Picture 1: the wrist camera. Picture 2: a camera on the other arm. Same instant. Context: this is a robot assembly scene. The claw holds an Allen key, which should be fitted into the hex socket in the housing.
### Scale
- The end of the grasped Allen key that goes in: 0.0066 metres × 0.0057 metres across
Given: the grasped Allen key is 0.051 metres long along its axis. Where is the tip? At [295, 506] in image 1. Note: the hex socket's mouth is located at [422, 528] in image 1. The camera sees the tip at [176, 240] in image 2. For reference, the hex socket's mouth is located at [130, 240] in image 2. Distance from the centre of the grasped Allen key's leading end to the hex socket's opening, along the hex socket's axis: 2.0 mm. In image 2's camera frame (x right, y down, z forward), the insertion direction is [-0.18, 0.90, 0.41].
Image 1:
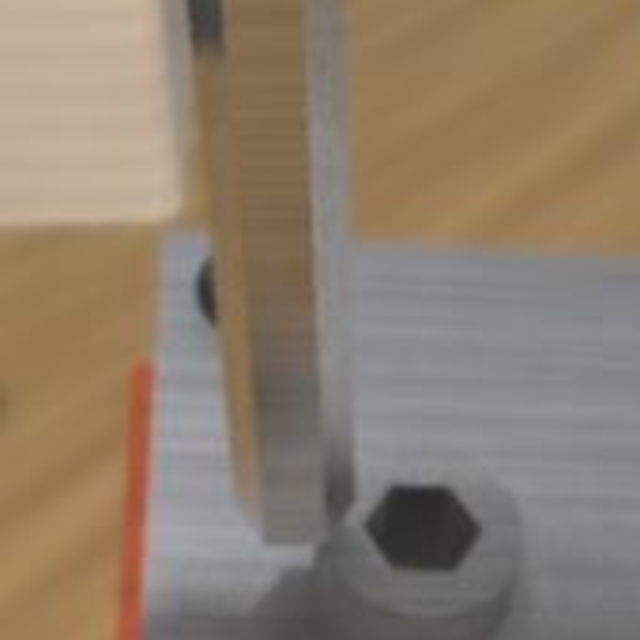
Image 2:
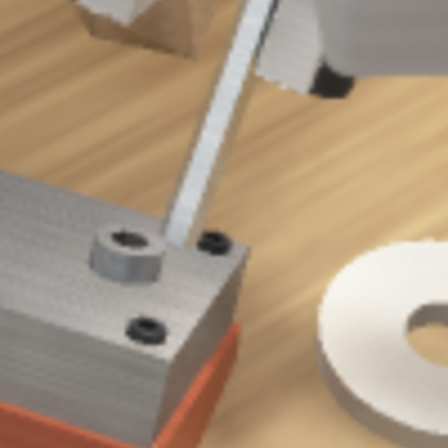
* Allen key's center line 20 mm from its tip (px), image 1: [281, 260]
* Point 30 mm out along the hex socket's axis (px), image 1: [498, 144]
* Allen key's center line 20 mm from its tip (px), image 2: [216, 129]
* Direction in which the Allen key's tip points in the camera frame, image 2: [-0.28, 0.86, 0.43]
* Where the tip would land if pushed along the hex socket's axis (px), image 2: [173, 252]
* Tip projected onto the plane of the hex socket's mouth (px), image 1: [293, 528]
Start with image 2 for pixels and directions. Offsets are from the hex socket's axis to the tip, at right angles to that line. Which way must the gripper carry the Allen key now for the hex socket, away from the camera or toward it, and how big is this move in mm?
Away from the camera, 1.0 mm.
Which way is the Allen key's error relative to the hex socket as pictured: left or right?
Right
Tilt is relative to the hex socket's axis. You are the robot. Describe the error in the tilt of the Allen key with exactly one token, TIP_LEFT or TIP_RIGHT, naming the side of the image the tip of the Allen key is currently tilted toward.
TIP_LEFT
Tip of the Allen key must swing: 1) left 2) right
2
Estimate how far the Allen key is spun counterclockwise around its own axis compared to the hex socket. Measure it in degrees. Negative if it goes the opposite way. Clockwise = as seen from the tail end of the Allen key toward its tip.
0.3
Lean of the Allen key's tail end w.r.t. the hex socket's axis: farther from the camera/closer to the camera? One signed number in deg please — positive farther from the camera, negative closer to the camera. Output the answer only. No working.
-1.0
